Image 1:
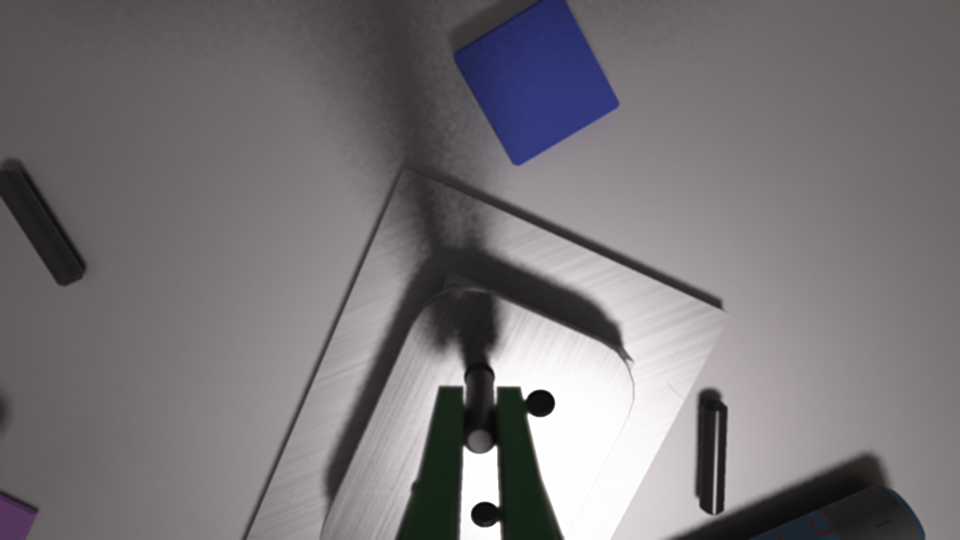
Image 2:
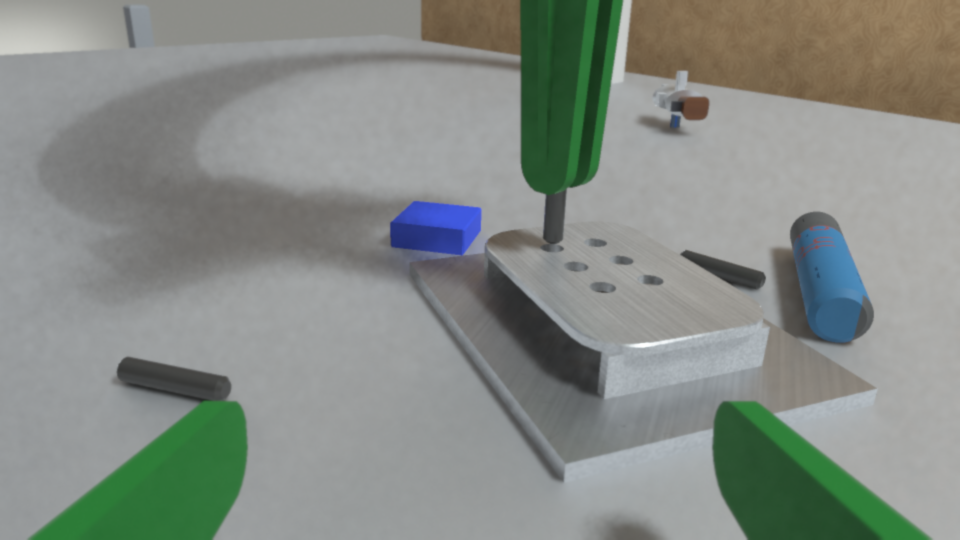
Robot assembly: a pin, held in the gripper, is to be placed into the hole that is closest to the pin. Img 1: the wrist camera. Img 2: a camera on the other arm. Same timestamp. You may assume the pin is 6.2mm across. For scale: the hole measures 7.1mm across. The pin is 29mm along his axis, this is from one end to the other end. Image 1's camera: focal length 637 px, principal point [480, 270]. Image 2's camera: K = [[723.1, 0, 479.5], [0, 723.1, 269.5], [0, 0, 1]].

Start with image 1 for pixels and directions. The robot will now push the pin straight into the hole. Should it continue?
Yes. It's lined up and straight, so slide it straight in.
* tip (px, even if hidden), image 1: [480, 380]
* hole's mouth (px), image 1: [479, 377]
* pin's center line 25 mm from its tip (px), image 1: [479, 430]
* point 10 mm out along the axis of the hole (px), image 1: [479, 394]
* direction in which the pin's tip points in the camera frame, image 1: [0.00, -0.19, 0.98]
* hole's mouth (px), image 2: [552, 248]
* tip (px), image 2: [552, 241]
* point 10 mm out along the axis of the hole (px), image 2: [554, 216]
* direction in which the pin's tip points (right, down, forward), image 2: [-0.03, 0.92, 0.40]
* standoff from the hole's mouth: 2.1 mm
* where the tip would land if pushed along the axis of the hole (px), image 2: [552, 248]
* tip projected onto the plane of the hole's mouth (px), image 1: [480, 377]
